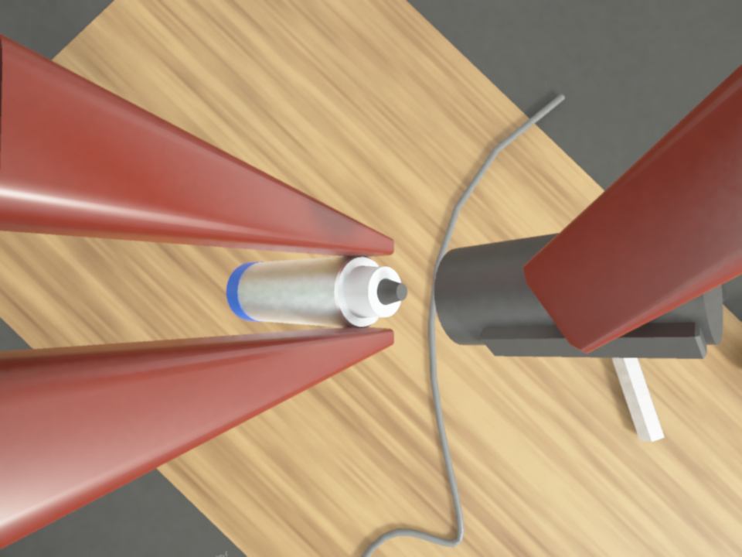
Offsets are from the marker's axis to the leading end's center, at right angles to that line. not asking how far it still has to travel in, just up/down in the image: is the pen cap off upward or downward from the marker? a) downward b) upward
a
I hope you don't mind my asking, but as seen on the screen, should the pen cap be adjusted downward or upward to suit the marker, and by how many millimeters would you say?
Upward, 1.0 mm
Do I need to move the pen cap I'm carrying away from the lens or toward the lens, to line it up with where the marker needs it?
I need to move it away from the lens.
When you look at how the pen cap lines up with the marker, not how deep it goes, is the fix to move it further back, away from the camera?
Yes
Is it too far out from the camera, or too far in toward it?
Too far in toward the camera, 13.5 mm.
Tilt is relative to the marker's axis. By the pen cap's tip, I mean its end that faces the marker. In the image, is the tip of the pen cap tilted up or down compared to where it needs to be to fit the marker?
down
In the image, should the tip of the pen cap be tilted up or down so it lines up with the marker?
up
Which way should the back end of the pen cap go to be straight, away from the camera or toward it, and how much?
Toward the camera, 3 degrees.
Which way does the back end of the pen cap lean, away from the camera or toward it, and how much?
Away from the camera, 3 degrees.
